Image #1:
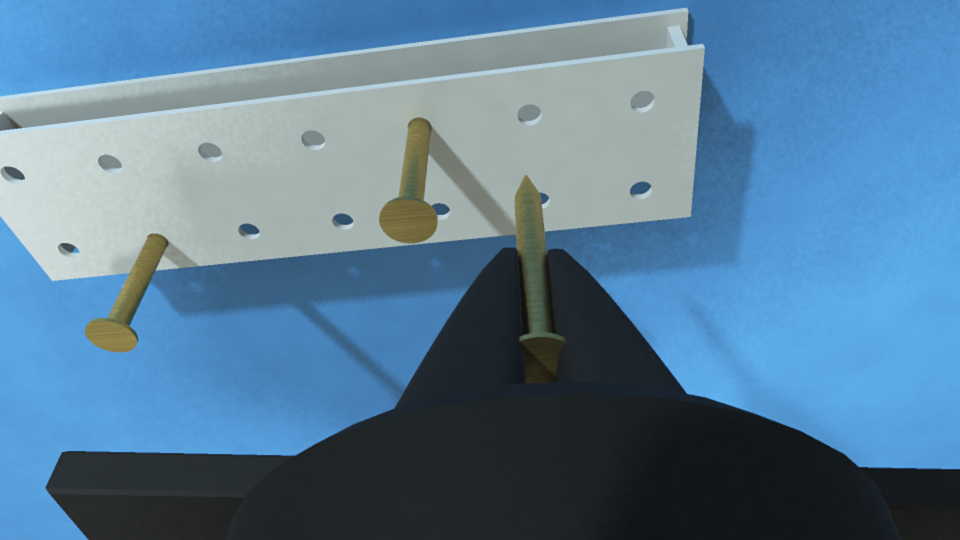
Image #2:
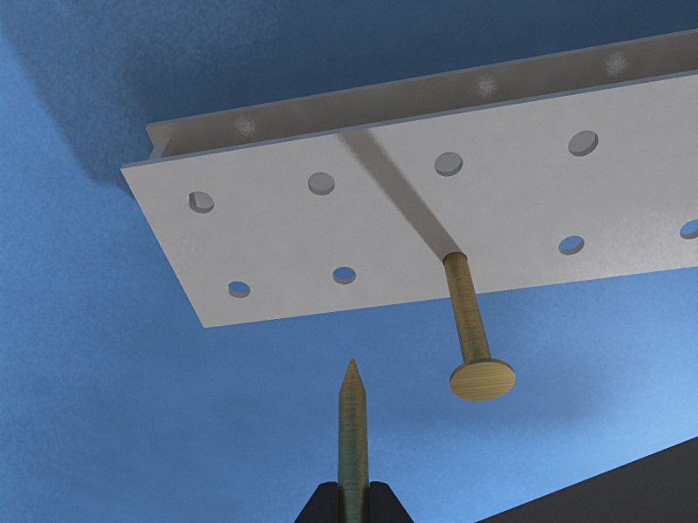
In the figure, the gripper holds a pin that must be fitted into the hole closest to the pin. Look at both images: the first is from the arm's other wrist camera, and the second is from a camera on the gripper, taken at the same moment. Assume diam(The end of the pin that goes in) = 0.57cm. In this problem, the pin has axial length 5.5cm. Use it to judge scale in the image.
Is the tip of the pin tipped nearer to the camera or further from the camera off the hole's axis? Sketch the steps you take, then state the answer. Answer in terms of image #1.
If it were straight, the pin would be seen about 37° from end-on
It's seen about 33° from end-on
Its rear end leans 37 - 33 = 4° nearer to the camera, so its tip points further from the camera
=> Further

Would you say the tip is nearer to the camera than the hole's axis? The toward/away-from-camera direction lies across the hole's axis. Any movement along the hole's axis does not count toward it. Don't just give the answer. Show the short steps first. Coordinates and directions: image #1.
Image #1: tip at (526, 176), hole at (529, 114)
Image #2: tip at (352, 359), hole at (344, 275)
Let g be the gap along the axis, d the offset away from image #1's camera, and s the offset to the right in image #1
s ≈ -1.8 mm
In image #1 it looks 13.2 mm out along the axis: 0.54 g + 0.84 d + 0.01 s = 13.2
In image #2 it looks 18.1 mm out along the axis: 0.68 g - 0.73 d + 0.11 s = 18.1
Solving: g = 25.9 mm, d = -0.9 mm
=> Yes
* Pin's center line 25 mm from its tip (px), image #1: (531, 247)
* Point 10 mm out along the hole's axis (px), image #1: (531, 138)
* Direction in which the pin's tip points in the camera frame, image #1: [0.01, -0.65, 0.76]
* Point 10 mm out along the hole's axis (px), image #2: (344, 304)
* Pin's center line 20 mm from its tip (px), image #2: (353, 447)
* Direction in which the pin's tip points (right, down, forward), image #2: [0.00, -0.71, 0.71]
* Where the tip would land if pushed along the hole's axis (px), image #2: (351, 277)
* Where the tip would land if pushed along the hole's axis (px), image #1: (522, 112)

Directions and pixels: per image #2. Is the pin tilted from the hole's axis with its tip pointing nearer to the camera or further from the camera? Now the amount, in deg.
4° nearer

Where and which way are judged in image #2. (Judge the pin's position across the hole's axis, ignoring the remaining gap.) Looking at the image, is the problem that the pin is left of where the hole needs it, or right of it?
It's right of it.

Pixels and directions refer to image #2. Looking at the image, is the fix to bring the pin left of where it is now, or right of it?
The fix is to bring it left.
